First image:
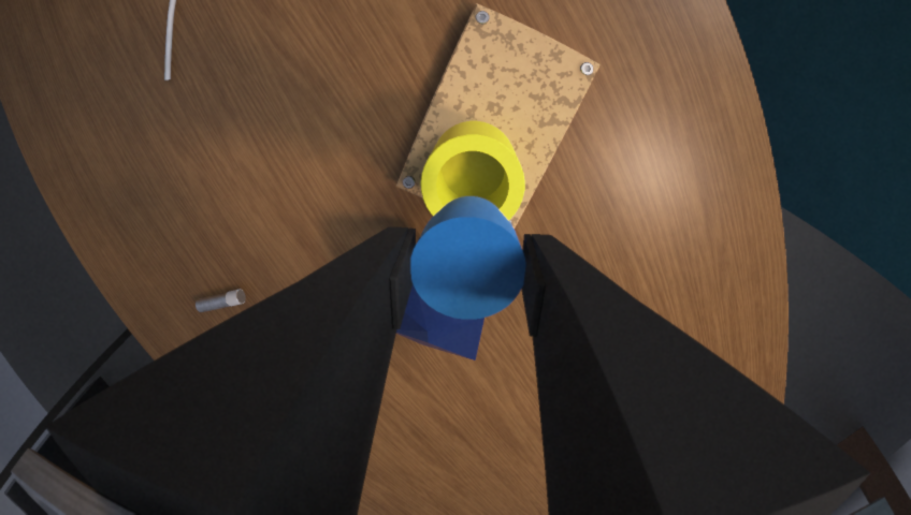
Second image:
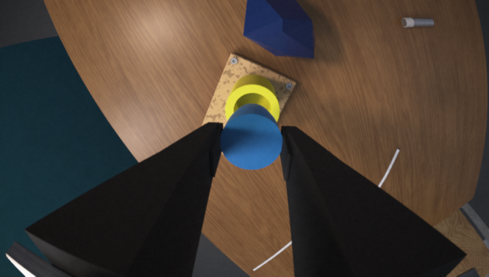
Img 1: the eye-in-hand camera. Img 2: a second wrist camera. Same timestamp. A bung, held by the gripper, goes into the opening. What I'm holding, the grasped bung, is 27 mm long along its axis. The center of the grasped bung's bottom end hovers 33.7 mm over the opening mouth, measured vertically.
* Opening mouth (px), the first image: [472, 186]
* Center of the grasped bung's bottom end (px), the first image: [470, 230]
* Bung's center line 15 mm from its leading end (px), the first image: [469, 251]
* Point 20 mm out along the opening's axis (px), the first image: [472, 202]
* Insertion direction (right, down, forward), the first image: [0.05, -0.44, 0.89]
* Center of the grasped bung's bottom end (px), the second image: [252, 122]
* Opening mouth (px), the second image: [252, 111]
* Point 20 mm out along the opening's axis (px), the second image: [252, 121]
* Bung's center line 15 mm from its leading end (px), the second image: [251, 132]
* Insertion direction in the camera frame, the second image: [0.05, -0.44, 0.89]
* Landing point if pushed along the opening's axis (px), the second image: [253, 105]
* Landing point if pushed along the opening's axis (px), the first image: [471, 198]
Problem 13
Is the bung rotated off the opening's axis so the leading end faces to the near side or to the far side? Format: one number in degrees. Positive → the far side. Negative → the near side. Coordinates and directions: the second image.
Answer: 0
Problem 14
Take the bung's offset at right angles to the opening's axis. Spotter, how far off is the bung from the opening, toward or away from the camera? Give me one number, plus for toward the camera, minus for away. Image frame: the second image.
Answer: +5 mm
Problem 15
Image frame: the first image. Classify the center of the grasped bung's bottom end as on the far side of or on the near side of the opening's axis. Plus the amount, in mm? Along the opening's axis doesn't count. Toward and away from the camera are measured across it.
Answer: 5 mm to the far side
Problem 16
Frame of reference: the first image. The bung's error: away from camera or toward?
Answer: Away from the camera.
